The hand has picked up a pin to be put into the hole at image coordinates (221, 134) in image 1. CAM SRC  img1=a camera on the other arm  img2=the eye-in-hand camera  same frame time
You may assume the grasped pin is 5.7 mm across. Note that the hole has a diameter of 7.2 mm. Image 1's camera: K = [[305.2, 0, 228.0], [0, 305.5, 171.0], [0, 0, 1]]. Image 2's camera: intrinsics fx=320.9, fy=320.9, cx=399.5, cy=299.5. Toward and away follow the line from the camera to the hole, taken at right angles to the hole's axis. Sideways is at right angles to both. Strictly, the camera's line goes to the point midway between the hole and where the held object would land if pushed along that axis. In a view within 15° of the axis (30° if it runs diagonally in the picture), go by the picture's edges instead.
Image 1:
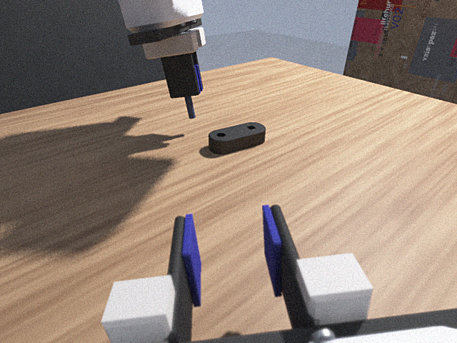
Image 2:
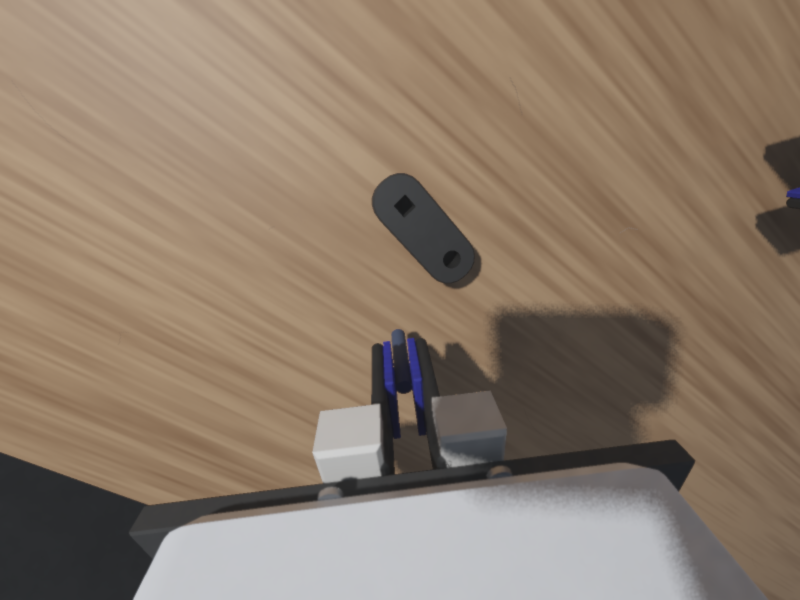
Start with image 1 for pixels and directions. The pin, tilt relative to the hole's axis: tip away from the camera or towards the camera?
towards

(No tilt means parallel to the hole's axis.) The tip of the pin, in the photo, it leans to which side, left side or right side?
right

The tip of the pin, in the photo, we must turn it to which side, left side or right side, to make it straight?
left

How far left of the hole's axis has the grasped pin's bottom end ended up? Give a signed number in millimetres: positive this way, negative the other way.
22.4

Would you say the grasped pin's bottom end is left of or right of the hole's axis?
left

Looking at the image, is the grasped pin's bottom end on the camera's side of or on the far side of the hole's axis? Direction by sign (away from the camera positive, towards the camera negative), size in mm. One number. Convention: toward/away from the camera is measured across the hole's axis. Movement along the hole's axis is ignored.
29.9

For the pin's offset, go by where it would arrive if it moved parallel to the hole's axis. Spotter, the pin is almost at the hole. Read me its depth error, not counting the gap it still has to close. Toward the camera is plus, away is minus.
-29.9 mm

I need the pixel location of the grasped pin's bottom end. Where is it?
(192,117)

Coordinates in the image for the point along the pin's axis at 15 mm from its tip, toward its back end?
(188,100)

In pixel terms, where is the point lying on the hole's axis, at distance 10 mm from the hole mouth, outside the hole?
(221,122)

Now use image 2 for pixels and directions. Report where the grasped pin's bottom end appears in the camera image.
(398,334)

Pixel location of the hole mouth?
(451,259)

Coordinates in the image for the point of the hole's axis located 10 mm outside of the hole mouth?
(459,264)

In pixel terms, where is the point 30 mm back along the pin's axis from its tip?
(404,386)

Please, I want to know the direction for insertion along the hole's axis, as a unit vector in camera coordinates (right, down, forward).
[-0.11, -0.31, 0.94]

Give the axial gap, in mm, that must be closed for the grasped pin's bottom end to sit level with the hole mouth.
1.7 mm

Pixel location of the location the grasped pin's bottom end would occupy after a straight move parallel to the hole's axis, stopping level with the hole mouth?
(397,332)

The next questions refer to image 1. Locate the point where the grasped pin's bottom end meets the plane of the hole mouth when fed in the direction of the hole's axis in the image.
(192,119)
